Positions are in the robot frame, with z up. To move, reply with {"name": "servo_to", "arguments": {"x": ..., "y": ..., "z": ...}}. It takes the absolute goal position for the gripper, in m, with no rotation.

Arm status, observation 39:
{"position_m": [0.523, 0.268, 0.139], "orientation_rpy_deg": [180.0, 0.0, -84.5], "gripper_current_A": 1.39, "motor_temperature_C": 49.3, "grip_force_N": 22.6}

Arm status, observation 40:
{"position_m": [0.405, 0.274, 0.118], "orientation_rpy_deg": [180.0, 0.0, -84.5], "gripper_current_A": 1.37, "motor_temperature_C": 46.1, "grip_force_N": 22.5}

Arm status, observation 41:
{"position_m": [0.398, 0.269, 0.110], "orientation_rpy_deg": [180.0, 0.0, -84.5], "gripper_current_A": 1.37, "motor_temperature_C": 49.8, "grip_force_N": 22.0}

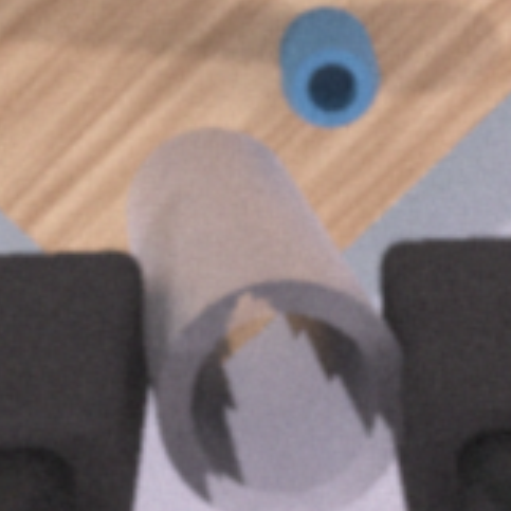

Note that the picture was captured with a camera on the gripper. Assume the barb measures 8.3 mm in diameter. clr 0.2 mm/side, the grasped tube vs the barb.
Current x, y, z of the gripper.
[0.398, 0.269, 0.110]
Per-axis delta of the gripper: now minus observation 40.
[-0.007, -0.005, -0.008]
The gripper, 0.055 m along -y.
{"name": "servo_to", "arguments": {"x": 0.398, "y": 0.214, "z": 0.110}}
